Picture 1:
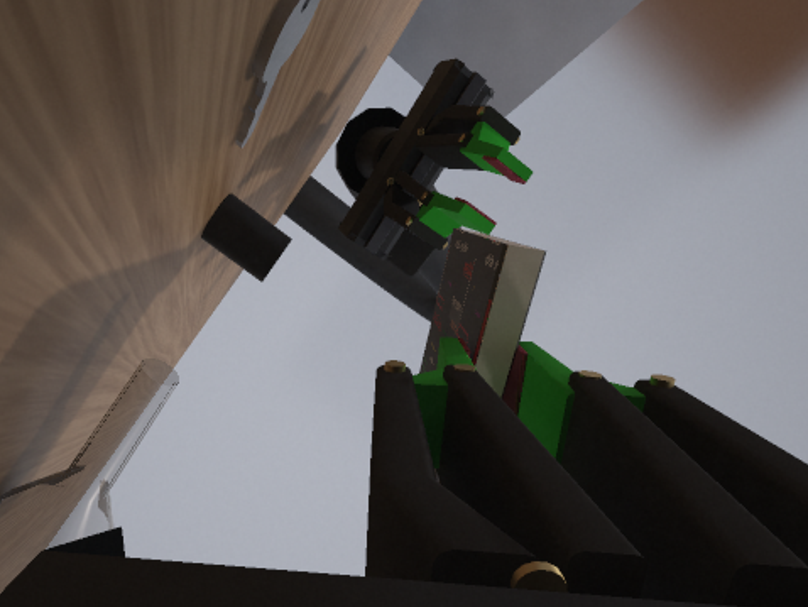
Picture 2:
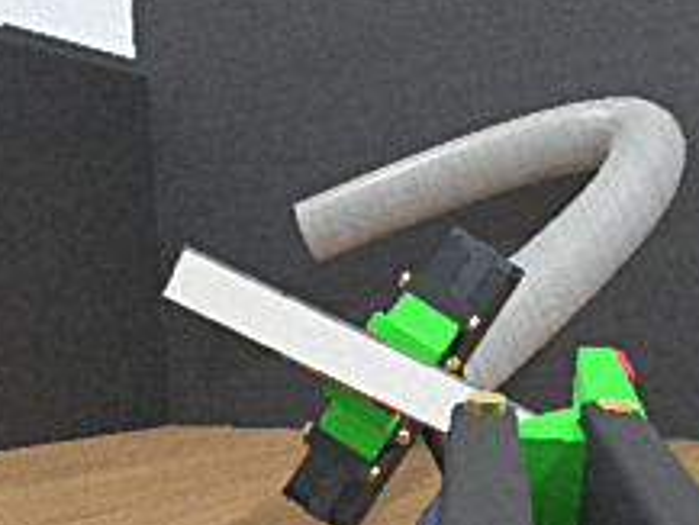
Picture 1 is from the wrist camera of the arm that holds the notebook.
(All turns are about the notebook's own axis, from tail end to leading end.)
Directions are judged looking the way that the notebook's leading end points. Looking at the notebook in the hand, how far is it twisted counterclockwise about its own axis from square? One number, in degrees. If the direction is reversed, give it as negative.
-8
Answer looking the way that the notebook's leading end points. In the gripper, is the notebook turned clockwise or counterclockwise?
Clockwise
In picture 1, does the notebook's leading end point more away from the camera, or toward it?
Away
